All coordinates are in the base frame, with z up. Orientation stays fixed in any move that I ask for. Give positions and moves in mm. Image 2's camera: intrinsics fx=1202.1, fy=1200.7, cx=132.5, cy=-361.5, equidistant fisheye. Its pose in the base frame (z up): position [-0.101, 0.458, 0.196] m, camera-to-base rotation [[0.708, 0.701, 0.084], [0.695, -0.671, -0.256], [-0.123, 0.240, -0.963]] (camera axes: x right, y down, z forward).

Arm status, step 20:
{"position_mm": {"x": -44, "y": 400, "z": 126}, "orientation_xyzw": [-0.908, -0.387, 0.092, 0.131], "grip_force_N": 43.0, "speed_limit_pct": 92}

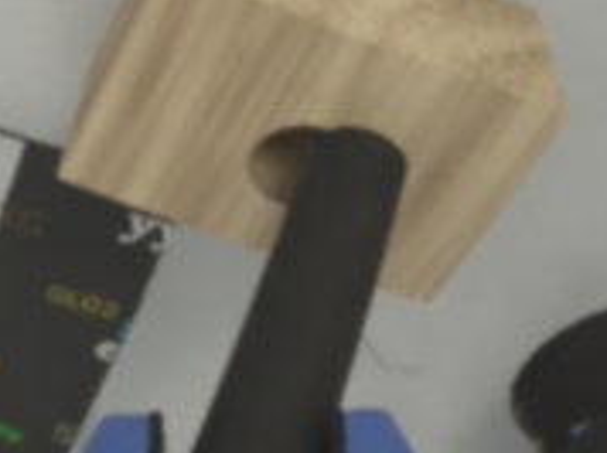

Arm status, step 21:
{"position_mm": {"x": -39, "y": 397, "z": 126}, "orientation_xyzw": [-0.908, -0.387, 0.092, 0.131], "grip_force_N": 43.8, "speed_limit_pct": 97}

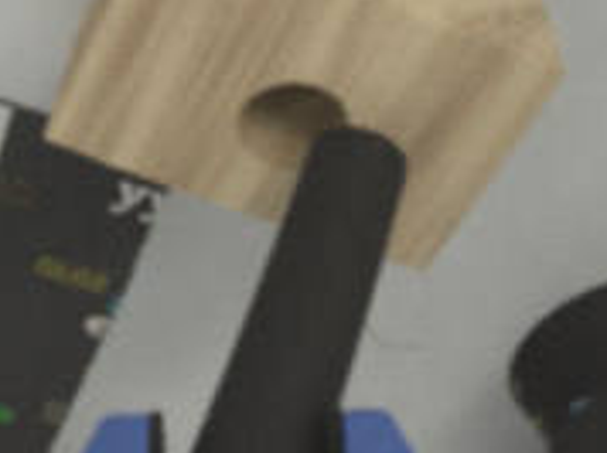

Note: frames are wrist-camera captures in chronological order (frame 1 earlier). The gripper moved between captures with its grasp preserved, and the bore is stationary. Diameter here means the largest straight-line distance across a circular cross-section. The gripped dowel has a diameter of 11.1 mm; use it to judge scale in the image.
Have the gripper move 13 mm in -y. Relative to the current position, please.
{"x": 0, "y": -13, "z": 0}

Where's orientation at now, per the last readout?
[-0.908, -0.387, 0.092, 0.131]

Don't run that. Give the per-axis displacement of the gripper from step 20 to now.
{"x": 5, "y": -3, "z": 0}
